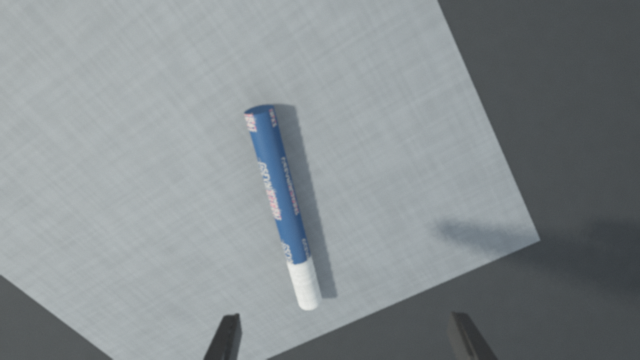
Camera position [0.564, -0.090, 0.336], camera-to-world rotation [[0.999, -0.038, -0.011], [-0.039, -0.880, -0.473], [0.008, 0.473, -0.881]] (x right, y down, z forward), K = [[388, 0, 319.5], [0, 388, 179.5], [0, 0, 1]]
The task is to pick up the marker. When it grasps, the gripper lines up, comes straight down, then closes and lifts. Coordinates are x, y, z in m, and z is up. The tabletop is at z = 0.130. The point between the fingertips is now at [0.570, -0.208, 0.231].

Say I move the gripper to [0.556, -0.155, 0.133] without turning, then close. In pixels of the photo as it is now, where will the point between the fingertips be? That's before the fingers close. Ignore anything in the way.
[307, 108]

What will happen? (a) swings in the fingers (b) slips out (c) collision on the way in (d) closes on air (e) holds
e
